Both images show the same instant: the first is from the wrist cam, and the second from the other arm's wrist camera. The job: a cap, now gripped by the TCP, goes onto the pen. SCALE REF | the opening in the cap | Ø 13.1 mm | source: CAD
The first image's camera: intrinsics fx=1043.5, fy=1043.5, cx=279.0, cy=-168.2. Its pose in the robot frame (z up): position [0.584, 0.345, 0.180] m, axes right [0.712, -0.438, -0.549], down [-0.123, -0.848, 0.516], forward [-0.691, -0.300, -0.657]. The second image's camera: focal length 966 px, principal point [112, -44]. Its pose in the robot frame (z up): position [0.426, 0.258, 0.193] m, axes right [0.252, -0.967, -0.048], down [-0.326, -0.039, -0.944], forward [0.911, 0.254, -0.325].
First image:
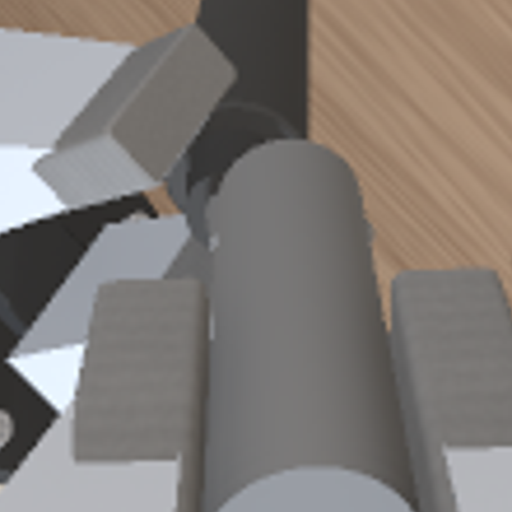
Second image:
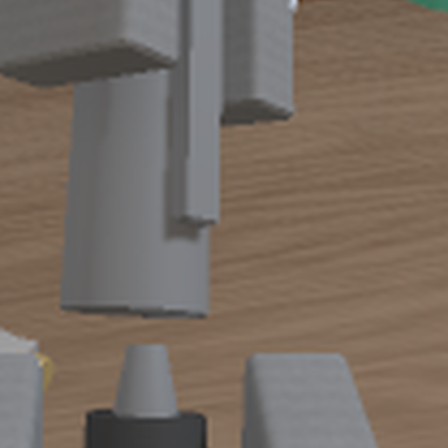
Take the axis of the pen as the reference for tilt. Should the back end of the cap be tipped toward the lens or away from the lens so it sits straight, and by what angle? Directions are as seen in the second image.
Toward the lens, 3°
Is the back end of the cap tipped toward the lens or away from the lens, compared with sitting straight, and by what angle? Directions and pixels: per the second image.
Away from the lens, 3°
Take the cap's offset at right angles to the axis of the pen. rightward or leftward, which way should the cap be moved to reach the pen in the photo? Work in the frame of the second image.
rightward
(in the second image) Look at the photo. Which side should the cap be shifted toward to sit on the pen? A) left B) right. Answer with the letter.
B
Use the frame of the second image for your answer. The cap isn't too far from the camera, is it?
Yes, it is.
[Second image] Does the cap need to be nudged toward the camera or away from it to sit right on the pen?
Toward it
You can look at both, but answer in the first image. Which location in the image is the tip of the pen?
[227, 244]
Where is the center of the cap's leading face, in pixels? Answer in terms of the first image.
[289, 202]
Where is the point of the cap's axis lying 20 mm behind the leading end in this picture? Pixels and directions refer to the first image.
[298, 336]
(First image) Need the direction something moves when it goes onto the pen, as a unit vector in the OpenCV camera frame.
[0.02, -0.23, 0.97]
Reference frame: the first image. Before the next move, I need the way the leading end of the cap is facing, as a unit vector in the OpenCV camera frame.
[-0.03, -0.23, 0.97]
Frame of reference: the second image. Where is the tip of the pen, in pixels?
[146, 344]
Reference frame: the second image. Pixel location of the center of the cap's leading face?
[133, 314]
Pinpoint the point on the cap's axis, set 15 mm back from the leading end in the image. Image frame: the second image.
[139, 165]
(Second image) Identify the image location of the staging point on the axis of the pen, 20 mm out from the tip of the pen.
[148, 125]
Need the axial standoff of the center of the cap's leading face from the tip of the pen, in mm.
3 mm
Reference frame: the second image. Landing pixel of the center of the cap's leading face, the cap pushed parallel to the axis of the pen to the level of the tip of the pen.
[133, 341]
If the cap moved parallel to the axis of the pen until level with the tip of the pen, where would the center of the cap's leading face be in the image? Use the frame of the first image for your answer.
[290, 188]
